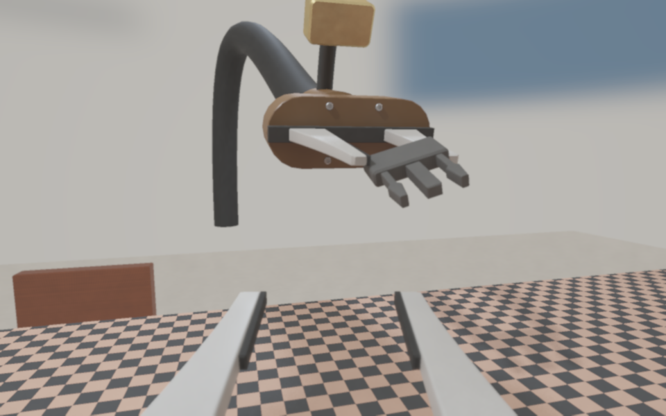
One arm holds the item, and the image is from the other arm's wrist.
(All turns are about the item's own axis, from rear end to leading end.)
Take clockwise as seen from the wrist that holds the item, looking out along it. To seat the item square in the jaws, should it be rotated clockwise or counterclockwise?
counterclockwise
